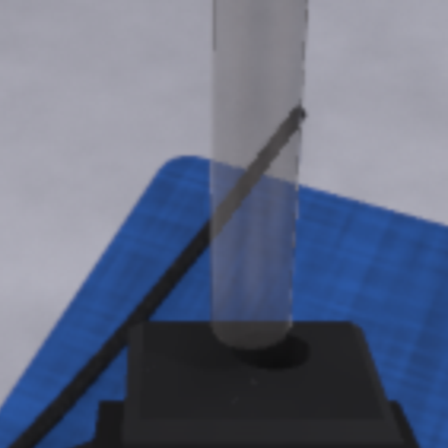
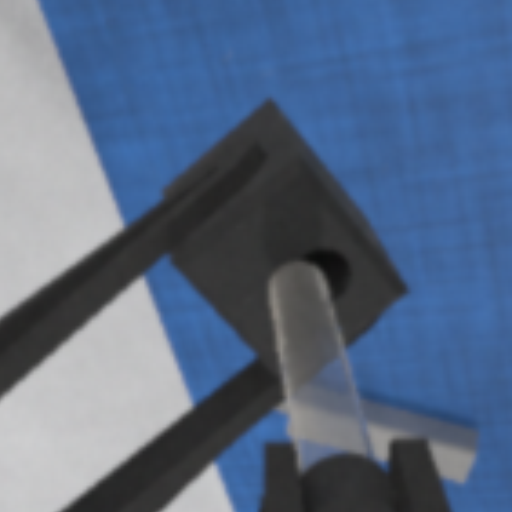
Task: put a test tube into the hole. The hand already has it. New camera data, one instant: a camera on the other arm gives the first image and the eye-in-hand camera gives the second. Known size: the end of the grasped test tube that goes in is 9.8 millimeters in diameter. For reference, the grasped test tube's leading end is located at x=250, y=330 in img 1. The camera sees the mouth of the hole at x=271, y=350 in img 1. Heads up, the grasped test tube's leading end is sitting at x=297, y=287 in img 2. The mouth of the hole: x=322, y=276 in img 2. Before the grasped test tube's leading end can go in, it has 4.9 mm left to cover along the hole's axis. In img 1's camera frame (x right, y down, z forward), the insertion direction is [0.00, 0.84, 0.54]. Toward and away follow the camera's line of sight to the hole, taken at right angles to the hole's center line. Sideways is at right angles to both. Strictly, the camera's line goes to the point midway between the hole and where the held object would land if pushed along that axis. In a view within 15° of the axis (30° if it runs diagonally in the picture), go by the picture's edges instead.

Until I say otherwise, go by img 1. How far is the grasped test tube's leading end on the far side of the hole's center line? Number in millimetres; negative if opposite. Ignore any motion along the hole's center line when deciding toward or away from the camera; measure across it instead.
-4.2
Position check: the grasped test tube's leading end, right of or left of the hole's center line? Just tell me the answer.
Left
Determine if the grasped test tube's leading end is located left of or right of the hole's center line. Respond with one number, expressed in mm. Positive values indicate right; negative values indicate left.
-2.9
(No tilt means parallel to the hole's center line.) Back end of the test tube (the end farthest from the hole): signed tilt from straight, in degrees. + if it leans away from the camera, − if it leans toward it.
-3°
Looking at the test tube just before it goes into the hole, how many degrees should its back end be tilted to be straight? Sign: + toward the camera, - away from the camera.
-3°
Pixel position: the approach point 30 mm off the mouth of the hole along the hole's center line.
x=287, y=119
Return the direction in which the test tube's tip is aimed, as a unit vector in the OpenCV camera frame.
[0.02, 0.82, 0.58]
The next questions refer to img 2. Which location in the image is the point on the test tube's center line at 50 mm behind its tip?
x=329, y=430
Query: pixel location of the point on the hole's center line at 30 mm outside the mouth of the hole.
x=352, y=348
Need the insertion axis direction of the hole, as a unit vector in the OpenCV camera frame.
[-0.11, -0.51, 0.85]
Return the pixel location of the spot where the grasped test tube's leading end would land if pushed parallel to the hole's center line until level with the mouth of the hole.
x=293, y=276
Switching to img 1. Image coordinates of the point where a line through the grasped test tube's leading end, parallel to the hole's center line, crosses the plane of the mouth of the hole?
x=248, y=364
